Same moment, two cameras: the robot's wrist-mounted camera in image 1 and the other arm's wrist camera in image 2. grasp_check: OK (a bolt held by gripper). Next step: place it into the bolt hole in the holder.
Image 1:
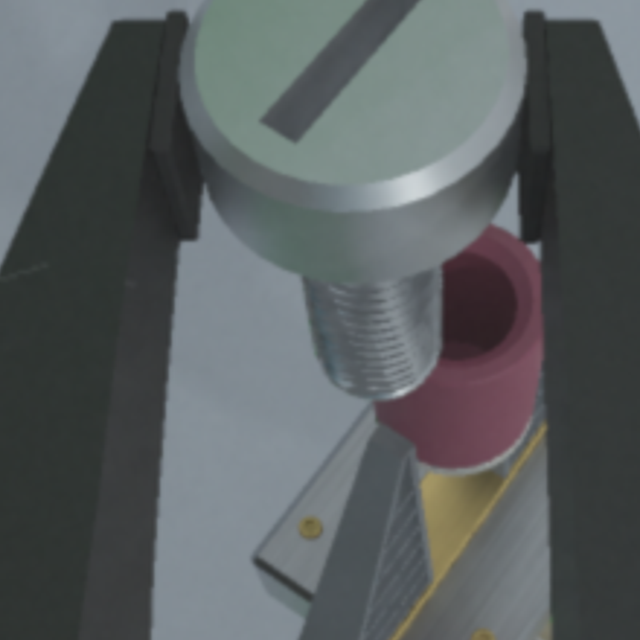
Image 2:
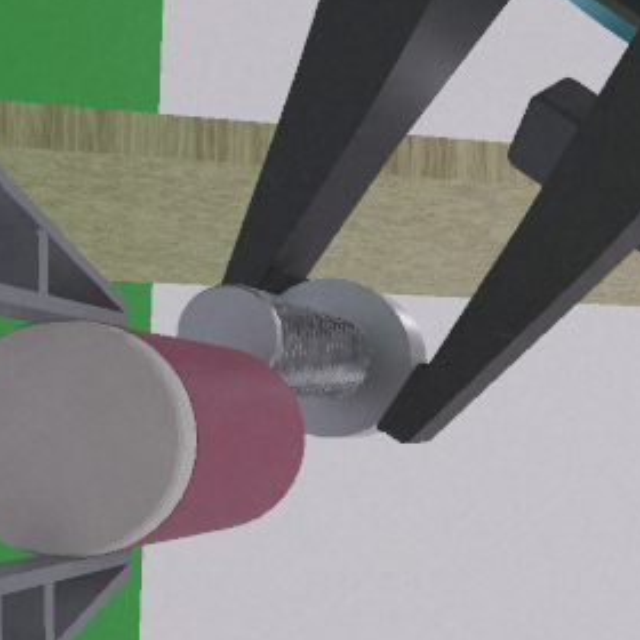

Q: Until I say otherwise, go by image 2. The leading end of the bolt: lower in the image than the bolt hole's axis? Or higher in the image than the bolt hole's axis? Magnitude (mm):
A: higher, 14.7 mm

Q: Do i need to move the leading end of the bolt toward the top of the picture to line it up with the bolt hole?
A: no

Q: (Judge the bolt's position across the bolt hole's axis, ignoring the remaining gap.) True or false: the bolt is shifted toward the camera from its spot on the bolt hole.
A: False
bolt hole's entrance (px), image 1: (456, 298)
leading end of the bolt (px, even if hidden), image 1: (377, 344)
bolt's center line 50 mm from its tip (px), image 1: (357, 129)
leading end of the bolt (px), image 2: (227, 335)
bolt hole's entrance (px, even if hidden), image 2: (214, 437)
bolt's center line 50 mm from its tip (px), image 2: (333, 358)
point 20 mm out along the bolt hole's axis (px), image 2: (267, 437)
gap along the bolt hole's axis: 10.1 mm
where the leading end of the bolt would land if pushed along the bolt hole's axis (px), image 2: (198, 329)
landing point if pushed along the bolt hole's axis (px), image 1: (380, 375)

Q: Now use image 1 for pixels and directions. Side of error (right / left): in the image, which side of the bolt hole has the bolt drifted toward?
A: Left

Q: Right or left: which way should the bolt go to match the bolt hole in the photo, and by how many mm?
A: Right, 10.4 mm
